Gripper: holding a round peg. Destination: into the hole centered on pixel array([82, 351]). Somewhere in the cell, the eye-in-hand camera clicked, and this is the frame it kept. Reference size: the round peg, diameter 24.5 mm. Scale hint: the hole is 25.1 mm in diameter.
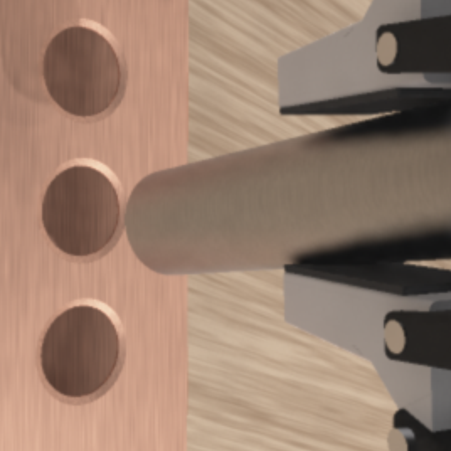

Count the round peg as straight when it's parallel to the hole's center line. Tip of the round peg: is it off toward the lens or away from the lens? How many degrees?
Away from the lens, 4°
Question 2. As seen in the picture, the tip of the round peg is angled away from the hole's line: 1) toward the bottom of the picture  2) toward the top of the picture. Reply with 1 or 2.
1
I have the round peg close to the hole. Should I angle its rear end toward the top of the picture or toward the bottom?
Bottom
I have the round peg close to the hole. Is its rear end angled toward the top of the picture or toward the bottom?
Top
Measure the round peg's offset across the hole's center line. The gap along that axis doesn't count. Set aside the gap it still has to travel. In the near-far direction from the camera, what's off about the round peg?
It's too near the camera.
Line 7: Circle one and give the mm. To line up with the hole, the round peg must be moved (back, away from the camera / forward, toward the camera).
Back, away from the camera, 9.7 mm
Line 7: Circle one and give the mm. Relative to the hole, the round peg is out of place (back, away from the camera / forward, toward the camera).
Forward, toward the camera, 9.7 mm
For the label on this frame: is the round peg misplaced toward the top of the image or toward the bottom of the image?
Top
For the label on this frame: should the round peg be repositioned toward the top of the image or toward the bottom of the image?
Bottom
